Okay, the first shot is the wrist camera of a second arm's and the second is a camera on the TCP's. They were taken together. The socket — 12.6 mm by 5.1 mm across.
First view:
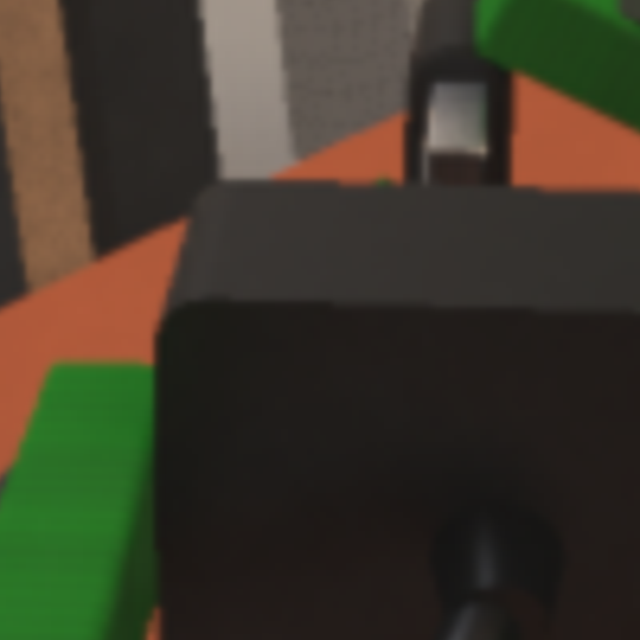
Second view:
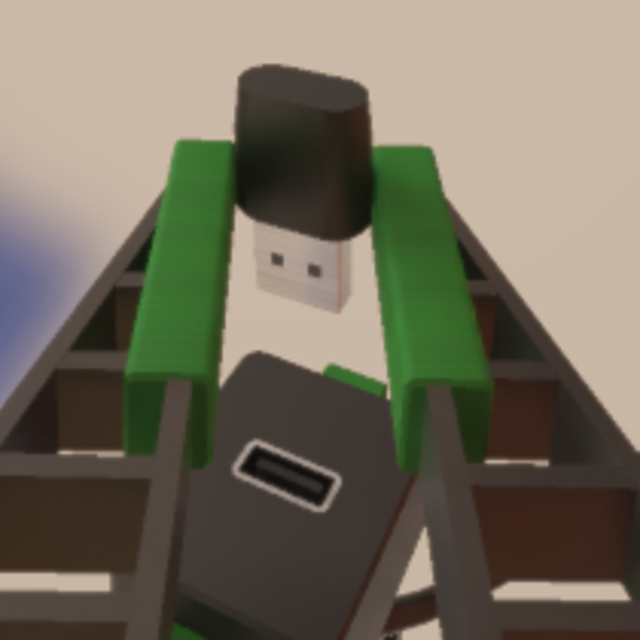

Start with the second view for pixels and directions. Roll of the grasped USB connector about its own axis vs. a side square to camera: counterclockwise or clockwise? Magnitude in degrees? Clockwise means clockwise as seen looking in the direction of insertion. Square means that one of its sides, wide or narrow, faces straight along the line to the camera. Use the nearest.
25.5 deg clockwise
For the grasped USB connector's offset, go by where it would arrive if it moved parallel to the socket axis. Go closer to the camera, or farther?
Closer.
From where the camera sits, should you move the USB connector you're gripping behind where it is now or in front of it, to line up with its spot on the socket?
In front
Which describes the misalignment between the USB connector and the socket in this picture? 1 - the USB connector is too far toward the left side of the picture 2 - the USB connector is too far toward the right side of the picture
2
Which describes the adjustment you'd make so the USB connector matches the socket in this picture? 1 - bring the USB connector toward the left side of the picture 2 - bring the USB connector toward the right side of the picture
1
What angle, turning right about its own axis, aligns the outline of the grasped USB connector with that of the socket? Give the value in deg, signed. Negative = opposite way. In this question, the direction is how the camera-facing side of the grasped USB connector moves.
-0.4
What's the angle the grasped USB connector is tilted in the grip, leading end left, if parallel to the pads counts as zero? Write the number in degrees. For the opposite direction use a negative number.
-2.5
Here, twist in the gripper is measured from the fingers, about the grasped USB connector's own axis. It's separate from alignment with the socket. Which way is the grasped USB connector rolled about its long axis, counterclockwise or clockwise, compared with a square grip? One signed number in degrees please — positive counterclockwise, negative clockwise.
-25.8
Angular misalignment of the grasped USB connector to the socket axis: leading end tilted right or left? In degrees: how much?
2.4 deg right
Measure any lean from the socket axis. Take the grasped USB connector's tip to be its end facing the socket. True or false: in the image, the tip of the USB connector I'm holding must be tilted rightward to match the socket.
False
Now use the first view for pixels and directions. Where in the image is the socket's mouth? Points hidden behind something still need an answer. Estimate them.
(495, 410)
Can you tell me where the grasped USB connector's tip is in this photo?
(452, 218)
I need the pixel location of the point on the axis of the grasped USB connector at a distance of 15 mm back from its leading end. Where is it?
(459, 131)
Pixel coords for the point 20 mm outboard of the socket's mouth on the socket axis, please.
(493, 263)
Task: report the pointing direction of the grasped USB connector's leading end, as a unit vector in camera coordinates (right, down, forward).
[-0.04, 0.33, -0.94]
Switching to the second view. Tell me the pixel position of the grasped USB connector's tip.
(303, 292)
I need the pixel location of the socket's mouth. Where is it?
(286, 475)
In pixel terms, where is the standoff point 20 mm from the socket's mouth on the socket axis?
(291, 352)
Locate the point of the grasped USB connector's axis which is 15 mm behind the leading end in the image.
(302, 192)
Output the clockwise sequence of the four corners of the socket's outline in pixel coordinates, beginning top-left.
(254, 443), (336, 479), (321, 508), (236, 471)
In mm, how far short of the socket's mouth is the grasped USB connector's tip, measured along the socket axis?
27.1 mm
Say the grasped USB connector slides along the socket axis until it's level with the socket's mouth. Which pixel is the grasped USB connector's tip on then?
(296, 458)
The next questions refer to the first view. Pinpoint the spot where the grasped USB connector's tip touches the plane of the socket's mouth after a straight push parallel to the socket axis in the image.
(447, 408)
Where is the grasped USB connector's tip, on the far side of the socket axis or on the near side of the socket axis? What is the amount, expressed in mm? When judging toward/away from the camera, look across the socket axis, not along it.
0.1 mm to the near side
